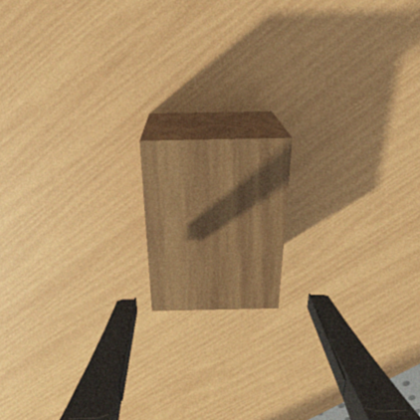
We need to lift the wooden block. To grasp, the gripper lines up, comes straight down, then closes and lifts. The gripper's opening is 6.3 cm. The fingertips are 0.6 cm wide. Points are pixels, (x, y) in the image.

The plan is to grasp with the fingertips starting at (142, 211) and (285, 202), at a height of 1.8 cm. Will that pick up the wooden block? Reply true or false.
true
